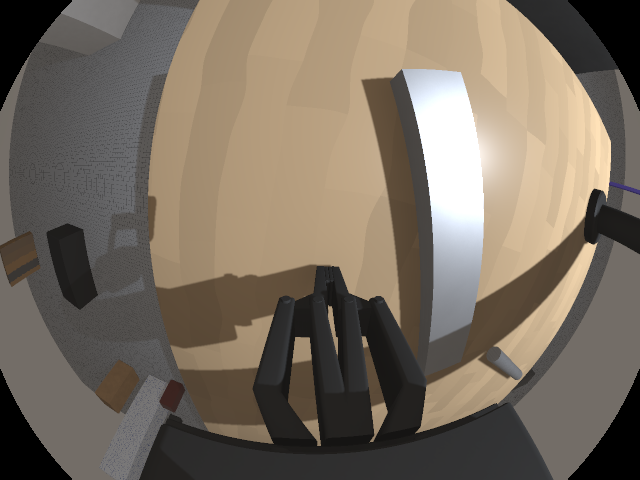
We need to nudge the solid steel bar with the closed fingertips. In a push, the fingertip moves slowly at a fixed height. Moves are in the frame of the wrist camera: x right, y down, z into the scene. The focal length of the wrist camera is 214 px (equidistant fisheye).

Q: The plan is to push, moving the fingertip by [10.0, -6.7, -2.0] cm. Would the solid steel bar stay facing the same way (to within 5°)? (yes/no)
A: no

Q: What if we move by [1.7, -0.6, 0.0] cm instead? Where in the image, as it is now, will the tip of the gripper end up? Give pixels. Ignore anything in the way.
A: [352, 269]

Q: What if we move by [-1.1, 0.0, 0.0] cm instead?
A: [310, 278]
